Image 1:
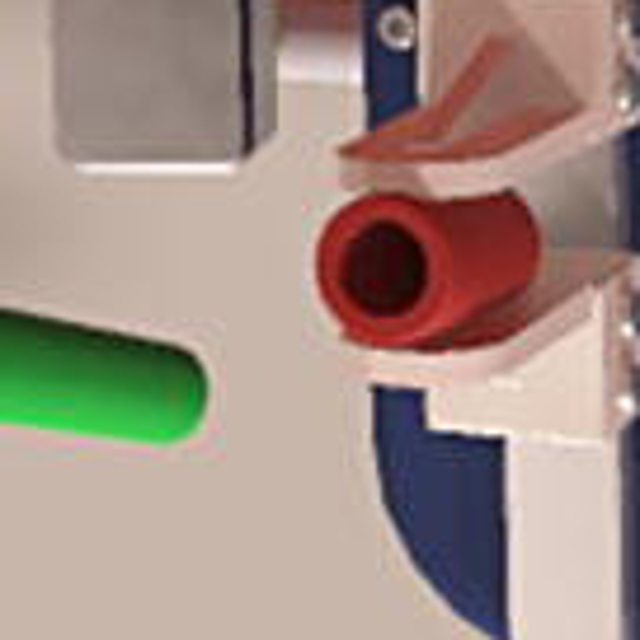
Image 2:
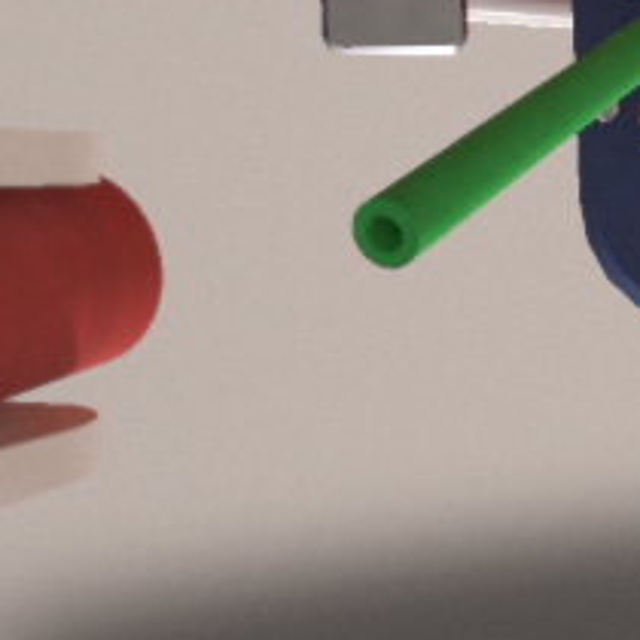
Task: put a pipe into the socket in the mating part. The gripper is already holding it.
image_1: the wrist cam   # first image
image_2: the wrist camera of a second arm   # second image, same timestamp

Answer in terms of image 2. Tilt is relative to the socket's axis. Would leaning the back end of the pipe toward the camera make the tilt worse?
Yes
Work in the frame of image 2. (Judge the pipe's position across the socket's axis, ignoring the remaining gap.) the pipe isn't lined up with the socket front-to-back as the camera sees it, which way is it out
back, away from the camera
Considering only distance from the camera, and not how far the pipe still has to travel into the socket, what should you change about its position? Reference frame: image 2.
Move it closer to the camera
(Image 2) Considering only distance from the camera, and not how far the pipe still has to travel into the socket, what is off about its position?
It is too far from the camera
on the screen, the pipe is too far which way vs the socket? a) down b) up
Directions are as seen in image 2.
a
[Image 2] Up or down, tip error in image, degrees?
Down 12°
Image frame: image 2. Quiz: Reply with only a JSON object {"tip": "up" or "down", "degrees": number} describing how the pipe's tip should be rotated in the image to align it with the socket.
{"tip": "up", "degrees": 12}
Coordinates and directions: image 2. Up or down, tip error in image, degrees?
Down 12°
